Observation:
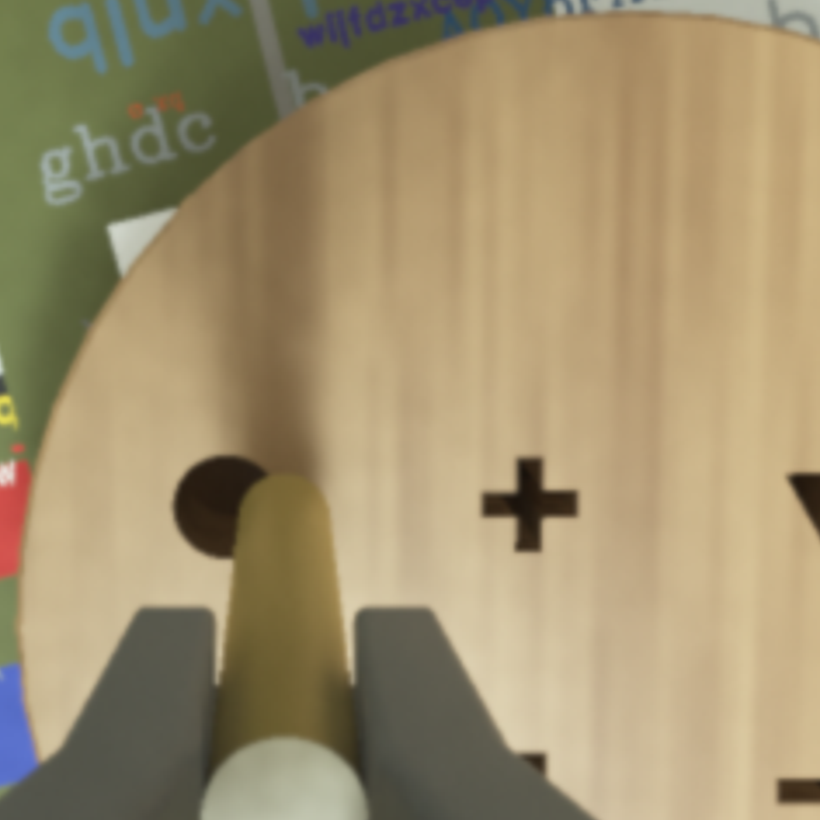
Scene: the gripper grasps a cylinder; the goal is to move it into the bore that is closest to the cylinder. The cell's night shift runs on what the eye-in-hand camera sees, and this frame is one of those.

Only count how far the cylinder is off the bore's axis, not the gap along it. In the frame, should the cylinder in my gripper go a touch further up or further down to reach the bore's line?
up

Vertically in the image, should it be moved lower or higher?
Higher

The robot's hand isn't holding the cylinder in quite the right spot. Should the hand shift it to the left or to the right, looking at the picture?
It should shift it to the left.

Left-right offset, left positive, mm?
-6.9 mm
